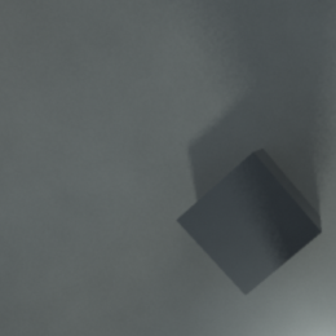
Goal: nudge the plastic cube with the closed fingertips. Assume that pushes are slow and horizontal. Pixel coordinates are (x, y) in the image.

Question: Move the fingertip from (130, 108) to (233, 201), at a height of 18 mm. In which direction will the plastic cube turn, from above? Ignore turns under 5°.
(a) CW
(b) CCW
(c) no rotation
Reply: c
